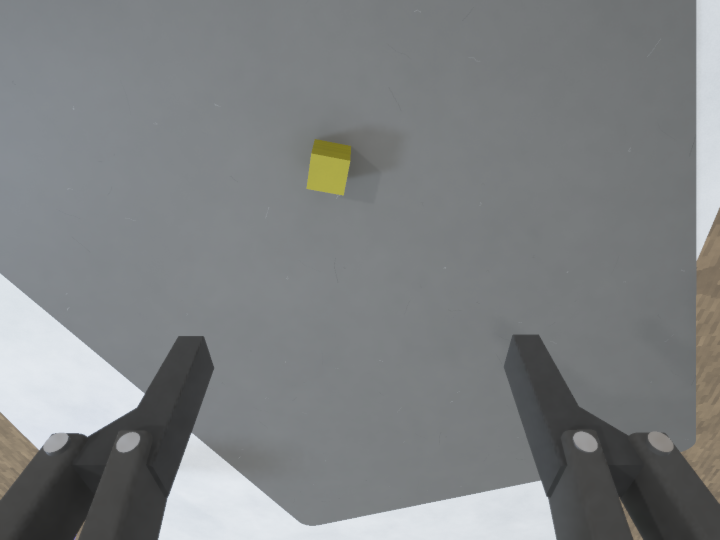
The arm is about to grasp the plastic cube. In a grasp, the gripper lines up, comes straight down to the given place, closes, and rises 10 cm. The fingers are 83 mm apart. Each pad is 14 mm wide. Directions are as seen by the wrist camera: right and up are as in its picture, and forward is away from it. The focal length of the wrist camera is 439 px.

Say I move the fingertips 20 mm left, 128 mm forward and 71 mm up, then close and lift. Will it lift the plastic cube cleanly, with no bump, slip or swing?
Yes

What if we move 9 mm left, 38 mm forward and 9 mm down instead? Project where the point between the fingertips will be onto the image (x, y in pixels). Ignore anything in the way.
(334, 358)

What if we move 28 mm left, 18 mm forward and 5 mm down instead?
(270, 356)

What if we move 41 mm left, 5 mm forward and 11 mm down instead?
(215, 386)
